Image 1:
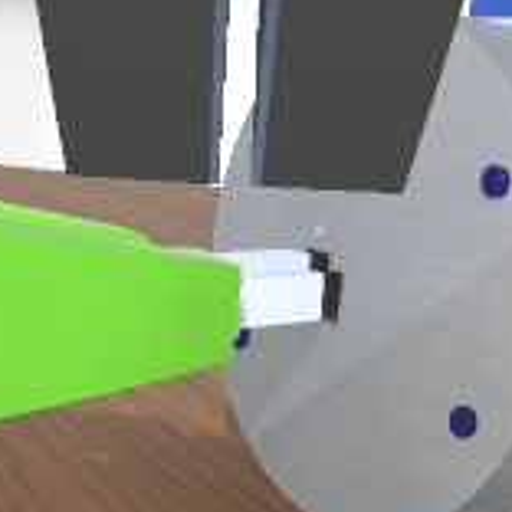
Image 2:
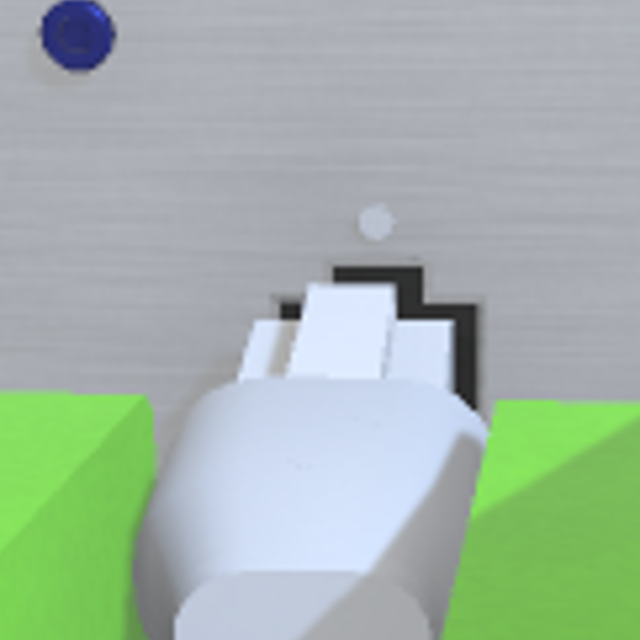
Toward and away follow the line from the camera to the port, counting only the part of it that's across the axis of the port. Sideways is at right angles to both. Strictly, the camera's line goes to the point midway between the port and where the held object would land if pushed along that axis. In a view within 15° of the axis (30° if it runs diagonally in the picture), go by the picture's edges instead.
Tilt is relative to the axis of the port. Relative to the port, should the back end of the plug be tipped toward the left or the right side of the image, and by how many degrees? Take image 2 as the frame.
Toward the left side, 3.3 degrees
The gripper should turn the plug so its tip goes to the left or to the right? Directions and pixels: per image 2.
So the tip goes to the right.
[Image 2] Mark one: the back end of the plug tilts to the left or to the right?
right
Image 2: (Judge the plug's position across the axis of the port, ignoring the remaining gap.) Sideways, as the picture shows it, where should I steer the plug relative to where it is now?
Further right
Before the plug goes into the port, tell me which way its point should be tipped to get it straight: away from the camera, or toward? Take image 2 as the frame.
Away
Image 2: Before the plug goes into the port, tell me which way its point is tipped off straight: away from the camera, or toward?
Toward
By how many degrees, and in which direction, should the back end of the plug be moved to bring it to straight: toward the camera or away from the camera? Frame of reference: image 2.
3.3°, toward the camera
